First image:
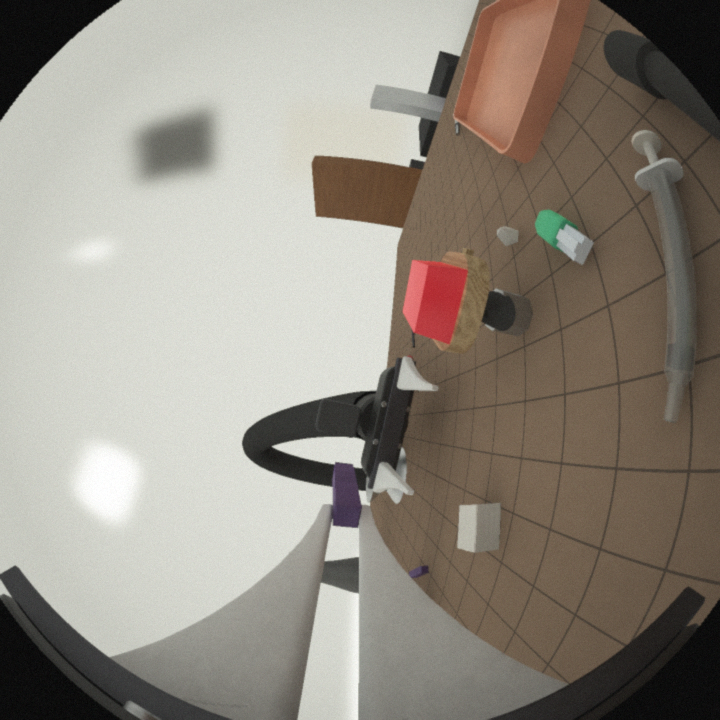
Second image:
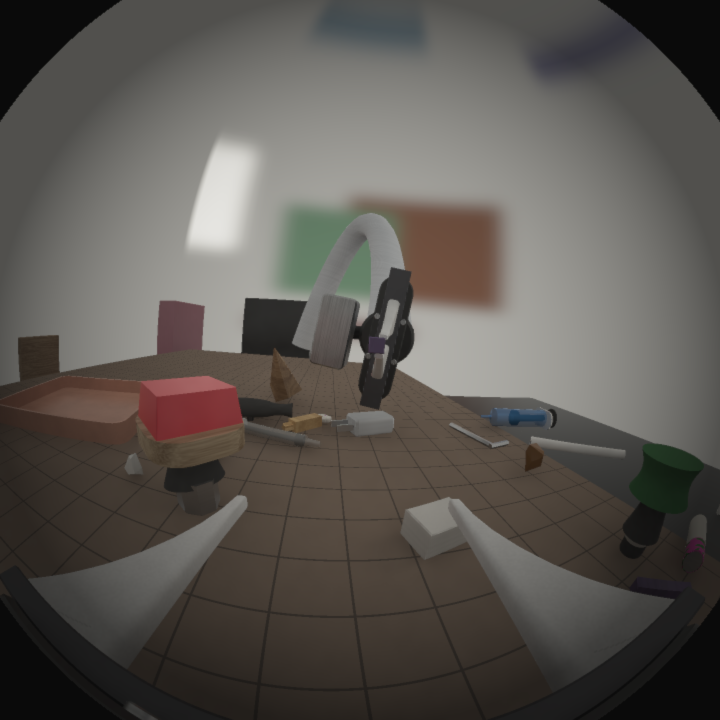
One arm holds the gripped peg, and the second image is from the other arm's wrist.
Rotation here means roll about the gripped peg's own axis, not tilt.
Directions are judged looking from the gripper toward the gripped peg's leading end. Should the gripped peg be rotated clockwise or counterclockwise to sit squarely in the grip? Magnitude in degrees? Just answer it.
9° counterclockwise

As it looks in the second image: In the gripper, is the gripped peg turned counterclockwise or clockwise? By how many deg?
9° counterclockwise

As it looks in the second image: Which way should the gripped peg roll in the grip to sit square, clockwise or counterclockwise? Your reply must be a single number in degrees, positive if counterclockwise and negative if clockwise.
-9
